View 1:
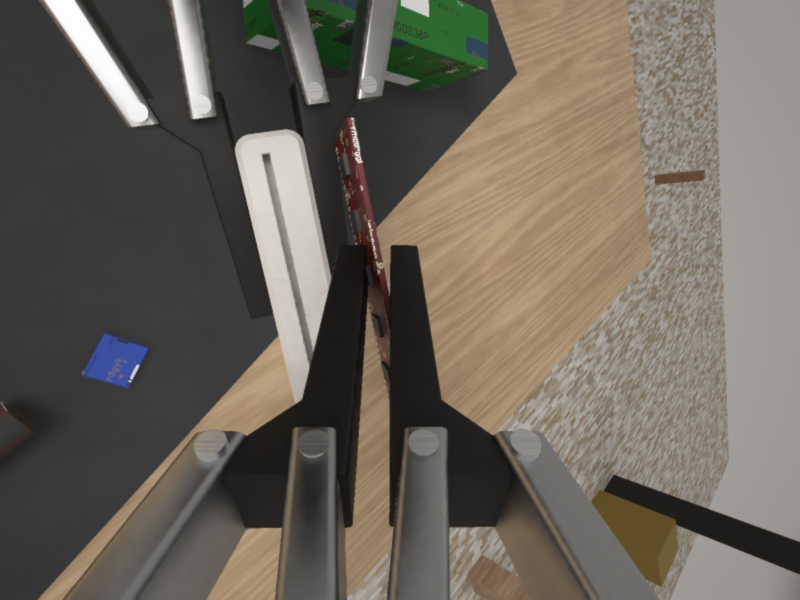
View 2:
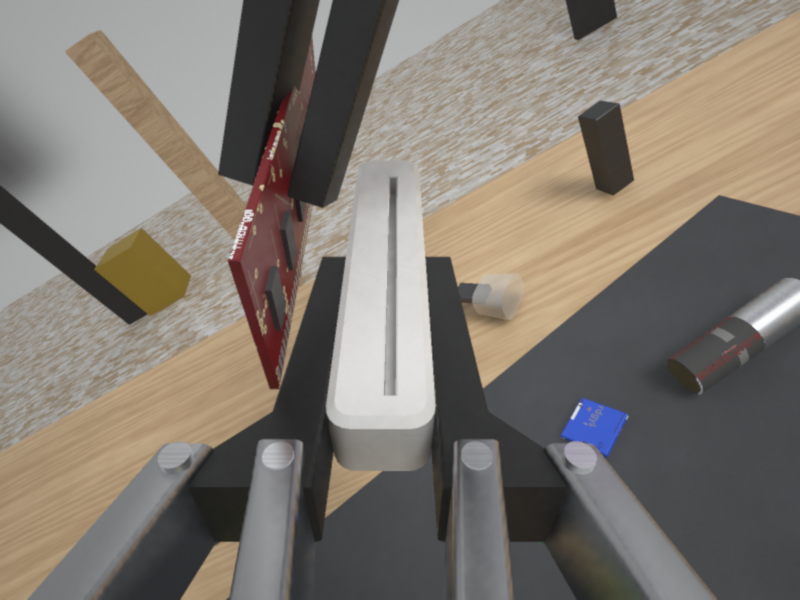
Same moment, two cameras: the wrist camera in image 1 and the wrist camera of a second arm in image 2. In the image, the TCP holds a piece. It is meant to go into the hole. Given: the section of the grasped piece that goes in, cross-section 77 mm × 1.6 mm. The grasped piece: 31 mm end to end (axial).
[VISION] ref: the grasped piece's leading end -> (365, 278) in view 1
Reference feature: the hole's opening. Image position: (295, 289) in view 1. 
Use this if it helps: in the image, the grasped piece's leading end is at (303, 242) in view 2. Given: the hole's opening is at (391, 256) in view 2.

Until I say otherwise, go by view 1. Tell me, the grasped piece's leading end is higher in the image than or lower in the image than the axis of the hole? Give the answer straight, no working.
higher

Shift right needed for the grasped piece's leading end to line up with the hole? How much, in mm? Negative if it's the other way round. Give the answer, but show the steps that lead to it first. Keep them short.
Leading end at (365, 278), hole at (295, 289)
Gap along the axis ≈ 3.9 mm
Pushed straight in, it lands at (362, 276)
Its miss has a component of 67.0 px right
Scale that way ≈ 3.35 px/mm
Offset = 67.0 / 3.35 = 20.0 mm
Final answer: -20.0

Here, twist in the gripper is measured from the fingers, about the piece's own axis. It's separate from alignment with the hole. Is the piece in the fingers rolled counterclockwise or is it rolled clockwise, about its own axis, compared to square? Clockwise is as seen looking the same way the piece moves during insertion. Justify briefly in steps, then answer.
Across its leading end, its midline runs from (338, 152) to (389, 395)
Square in the fingers, that would run from (364, 151) to (365, 399)
So it's rolled about 12° counterclockwise
Final answer: counterclockwise

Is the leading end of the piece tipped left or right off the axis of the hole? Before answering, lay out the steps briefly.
Leading end at (365, 278)
30 mm back along its center line: (383, 287)
If it were straight, that would be at (390, 298)
The difference has a component of 6.3 px left
At about 4.13 px/mm, that's 6.3 / 4.13 = 1.5 mm
Its tail end leans asin(1.5 / 30) = 3° that way, so its leading end points right
Final answer: right

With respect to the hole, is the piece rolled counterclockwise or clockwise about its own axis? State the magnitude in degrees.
1° counterclockwise

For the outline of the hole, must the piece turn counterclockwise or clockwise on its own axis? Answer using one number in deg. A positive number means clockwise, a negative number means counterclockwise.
1

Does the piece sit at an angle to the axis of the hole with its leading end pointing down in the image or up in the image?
down

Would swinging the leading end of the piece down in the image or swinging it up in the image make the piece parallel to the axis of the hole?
up

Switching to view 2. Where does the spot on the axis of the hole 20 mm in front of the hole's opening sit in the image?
(391, 178)

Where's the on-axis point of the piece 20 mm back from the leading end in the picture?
(291, 165)

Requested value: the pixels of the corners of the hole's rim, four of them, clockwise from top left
(389, 178), (396, 178), (395, 388), (383, 388)

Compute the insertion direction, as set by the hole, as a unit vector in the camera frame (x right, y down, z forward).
[0.00, 0.73, 0.68]

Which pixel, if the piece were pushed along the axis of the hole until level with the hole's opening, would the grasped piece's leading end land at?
(305, 255)
